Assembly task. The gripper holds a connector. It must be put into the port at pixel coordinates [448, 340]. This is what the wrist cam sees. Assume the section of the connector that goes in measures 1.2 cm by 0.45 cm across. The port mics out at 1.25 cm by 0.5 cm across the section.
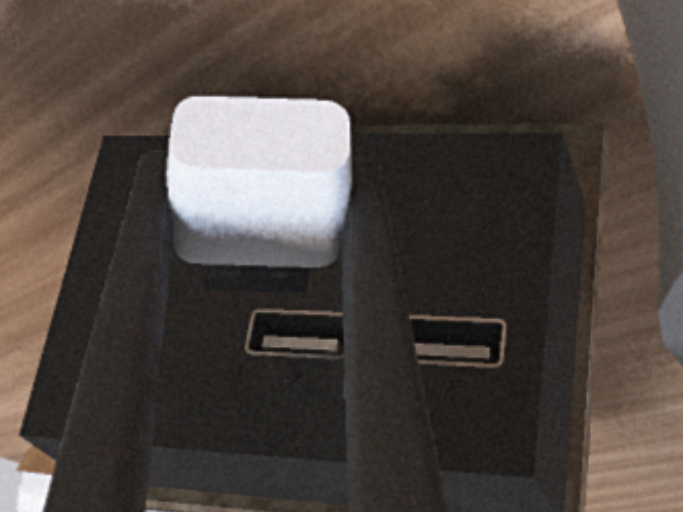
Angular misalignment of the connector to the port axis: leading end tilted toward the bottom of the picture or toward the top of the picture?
up
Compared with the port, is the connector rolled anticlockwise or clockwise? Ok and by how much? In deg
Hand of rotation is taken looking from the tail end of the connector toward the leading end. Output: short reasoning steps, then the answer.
Across its leading end, its midline runs from (204, 272) to (307, 275)
Matched to the port, that would run from (205, 265) to (306, 283)
So it's rolled about 9° anticlockwise
=> 9 degrees anticlockwise
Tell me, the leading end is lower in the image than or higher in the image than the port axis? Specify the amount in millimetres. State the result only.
5.7 mm higher
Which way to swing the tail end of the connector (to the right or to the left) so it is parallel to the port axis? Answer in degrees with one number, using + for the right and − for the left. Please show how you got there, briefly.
Leading end at (255, 274)
30 mm back along its center line: (260, 156)
If it were straight, that would be at (152, 149)
The difference has a component of 102.4 px to the right
At about 9.62 px/mm, that's 102.4 / 9.62 = 10.6 mm
Its tail end leans asin(10.6 / 30) = 21° that way, so its leading end points to the left
=> -21
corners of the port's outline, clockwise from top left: (400, 318), (503, 322), (499, 364), (394, 358)
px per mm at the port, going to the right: 8.4
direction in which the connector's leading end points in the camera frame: [-0.05, 0.53, 0.84]
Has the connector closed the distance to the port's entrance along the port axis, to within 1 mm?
no
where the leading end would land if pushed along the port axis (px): (290, 316)
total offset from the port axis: 20.4 mm
